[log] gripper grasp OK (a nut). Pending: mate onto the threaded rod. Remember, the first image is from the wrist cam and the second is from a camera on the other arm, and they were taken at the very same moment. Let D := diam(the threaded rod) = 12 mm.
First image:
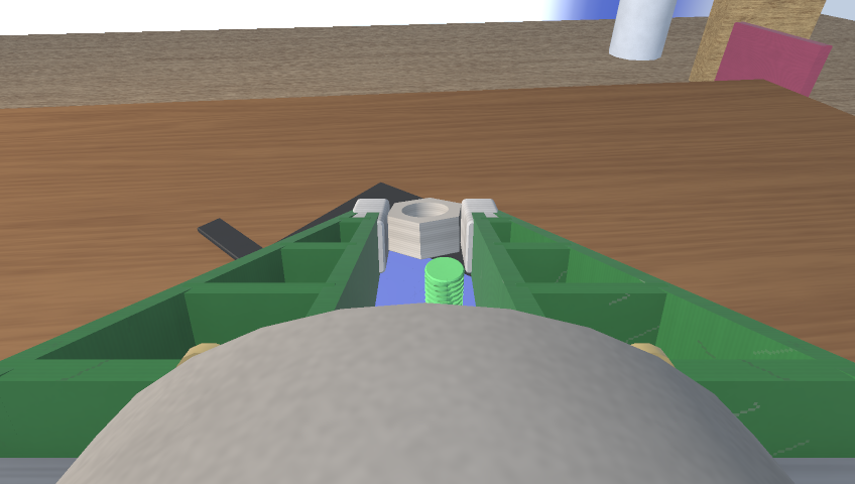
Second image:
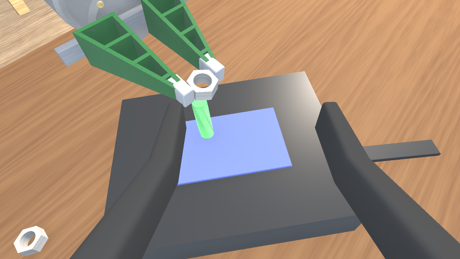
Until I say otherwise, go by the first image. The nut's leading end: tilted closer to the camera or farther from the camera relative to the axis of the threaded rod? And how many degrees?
13° closer
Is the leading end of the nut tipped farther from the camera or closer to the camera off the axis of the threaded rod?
closer
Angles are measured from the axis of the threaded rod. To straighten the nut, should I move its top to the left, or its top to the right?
Top to the right
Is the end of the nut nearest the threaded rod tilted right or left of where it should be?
right
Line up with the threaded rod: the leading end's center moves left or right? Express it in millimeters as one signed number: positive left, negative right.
-5.3
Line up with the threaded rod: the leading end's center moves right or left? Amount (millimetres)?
5.3 mm right
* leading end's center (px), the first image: (426, 243)
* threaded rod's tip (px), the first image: (444, 268)
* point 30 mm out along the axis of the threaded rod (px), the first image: (446, 177)
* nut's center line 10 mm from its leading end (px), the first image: (425, 210)
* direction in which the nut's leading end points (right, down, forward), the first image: [0.03, 0.93, 0.36]
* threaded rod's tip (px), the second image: (199, 102)
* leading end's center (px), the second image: (202, 89)
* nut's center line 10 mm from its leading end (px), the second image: (202, 80)
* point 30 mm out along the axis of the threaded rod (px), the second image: (191, 71)
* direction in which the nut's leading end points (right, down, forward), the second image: [-0.10, 0.49, 0.87]
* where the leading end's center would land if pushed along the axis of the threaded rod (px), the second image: (204, 98)
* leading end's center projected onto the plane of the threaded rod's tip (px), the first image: (426, 268)
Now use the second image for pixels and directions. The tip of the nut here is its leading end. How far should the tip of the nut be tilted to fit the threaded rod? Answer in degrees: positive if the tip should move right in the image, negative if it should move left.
+8°
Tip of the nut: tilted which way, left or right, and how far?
8° to the left
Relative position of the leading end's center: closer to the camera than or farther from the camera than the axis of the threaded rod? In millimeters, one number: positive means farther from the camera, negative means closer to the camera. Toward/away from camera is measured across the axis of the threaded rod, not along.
2.9
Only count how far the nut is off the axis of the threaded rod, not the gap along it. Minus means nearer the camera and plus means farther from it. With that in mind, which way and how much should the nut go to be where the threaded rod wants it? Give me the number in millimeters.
-2.9 mm
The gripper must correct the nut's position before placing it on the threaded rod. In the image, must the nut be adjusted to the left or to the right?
To the left
